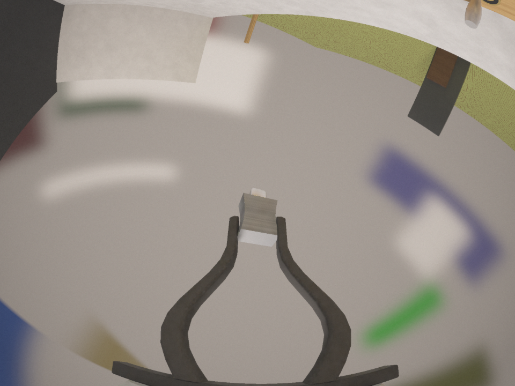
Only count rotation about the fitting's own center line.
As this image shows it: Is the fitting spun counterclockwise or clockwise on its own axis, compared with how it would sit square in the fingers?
clockwise

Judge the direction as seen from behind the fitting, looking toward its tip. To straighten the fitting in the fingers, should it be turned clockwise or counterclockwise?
counterclockwise
